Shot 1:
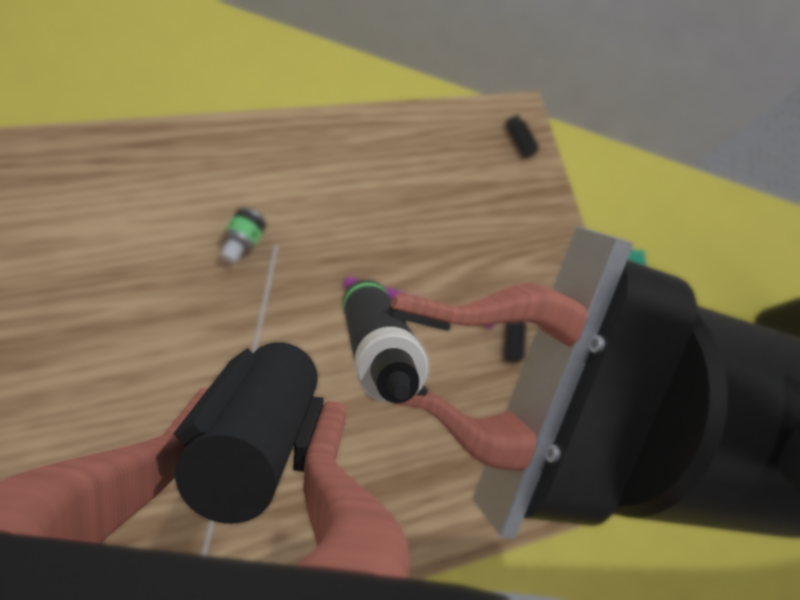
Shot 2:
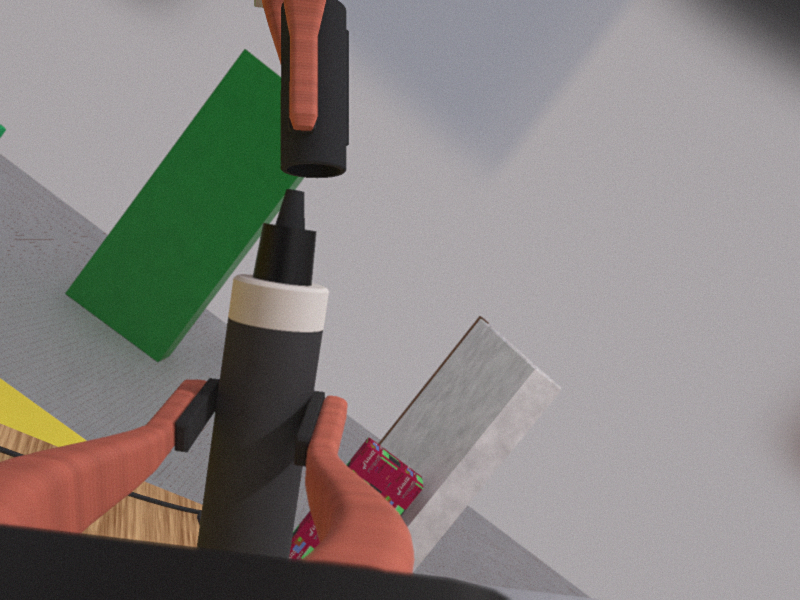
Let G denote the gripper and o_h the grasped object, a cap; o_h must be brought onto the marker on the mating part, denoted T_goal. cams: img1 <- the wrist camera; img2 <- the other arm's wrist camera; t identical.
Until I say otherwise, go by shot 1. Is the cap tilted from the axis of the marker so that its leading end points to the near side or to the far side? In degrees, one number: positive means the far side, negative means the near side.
-5
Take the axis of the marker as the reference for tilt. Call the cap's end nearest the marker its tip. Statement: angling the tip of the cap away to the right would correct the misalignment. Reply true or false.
false
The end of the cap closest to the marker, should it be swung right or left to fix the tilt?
It should be swung left.
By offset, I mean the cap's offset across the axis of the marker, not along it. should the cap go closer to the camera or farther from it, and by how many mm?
farther from the camera, 9.2 mm
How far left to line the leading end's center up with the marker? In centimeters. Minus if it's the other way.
-2.29
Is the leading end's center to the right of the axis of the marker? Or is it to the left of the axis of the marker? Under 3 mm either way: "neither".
left
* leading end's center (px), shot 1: [281, 375]
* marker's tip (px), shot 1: [402, 392]
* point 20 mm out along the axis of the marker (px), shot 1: [417, 430]
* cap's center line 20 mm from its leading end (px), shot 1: [253, 427]
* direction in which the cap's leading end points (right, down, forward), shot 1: [0.04, -0.29, 0.95]
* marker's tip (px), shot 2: [295, 190]
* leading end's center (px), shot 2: [313, 170]
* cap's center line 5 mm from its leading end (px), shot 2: [313, 147]
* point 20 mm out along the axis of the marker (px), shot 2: [311, 74]
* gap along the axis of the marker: 0.62 cm
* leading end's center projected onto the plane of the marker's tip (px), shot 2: [309, 199]
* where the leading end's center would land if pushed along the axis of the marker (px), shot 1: [283, 366]
